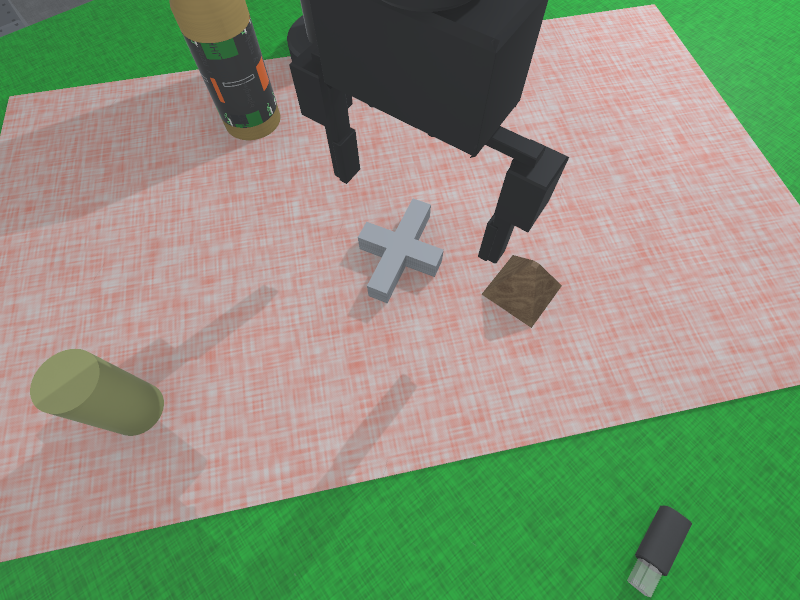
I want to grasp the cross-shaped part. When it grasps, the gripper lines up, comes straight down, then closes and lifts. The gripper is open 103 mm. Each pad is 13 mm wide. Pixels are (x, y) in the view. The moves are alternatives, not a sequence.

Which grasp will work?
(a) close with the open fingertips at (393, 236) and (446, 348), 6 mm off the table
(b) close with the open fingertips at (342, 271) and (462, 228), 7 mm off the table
(b)

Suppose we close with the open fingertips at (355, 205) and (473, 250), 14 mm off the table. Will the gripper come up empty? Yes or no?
No

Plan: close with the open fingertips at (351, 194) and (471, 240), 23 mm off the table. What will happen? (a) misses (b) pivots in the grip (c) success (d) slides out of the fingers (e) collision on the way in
a

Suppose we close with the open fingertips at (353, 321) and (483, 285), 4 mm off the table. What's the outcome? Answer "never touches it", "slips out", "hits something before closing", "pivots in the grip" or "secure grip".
hits something before closing

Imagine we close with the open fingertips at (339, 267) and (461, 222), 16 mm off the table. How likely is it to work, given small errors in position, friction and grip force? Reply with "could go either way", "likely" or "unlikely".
could go either way

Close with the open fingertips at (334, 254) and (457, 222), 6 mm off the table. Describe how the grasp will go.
It's held firmly, and lifts cleanly.

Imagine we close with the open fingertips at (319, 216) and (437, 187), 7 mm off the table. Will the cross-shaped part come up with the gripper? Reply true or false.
false

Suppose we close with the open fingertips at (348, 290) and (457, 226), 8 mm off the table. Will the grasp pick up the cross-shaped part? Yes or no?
Yes

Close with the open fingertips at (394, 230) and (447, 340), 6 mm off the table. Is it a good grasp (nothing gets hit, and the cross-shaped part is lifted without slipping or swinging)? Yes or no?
No
